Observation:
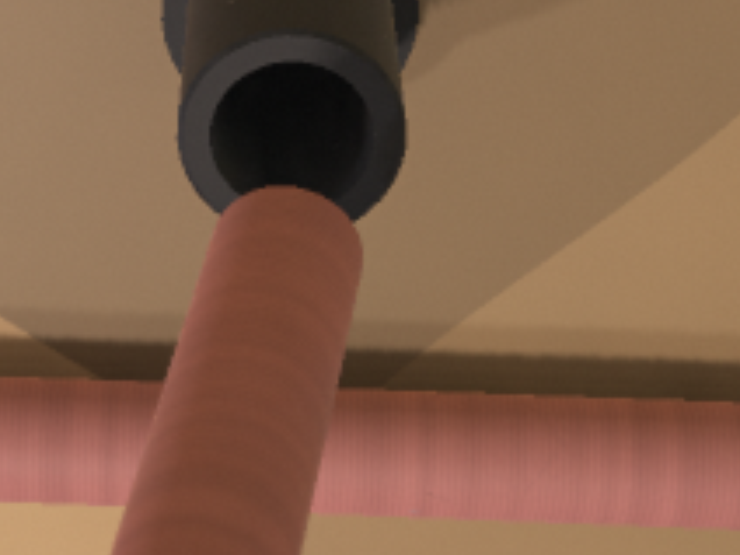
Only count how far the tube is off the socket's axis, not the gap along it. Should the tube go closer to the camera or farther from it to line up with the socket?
Closer

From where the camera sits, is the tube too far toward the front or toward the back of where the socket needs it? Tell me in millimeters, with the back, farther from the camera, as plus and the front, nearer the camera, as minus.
+5.3 mm

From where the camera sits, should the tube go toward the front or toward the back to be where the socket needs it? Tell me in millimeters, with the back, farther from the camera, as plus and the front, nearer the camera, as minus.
-5.3 mm

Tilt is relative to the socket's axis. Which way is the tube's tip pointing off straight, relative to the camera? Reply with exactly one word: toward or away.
toward

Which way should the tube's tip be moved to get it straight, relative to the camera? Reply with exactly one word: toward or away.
away

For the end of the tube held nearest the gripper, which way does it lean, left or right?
left

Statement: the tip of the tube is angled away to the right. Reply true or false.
true

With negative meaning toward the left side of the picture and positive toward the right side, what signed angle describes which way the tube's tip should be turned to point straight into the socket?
-8°
